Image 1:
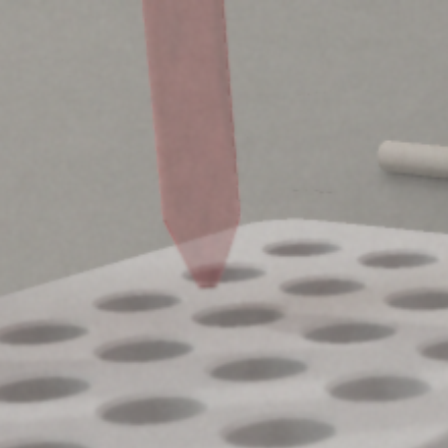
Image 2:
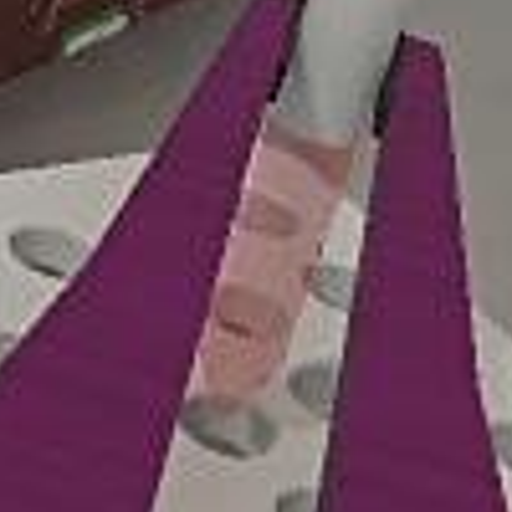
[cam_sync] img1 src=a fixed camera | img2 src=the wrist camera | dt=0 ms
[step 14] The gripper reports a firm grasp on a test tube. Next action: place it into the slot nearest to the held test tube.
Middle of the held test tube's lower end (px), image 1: (207, 286)
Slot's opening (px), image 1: (240, 314)
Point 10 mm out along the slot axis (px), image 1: (232, 225)
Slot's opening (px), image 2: (228, 422)
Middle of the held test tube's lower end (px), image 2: (220, 413)
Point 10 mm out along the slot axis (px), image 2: (256, 344)
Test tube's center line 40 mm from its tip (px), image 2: (339, 57)
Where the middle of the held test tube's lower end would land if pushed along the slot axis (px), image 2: (211, 437)
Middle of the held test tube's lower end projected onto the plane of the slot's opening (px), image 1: (210, 314)

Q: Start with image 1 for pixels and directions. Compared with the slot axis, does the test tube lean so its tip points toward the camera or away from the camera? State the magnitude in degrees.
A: Toward, 1 degree

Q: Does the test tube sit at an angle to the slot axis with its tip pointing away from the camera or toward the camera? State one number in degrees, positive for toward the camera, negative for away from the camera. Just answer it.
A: 1

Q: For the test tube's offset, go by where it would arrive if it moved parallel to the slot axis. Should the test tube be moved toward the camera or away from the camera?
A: toward the camera
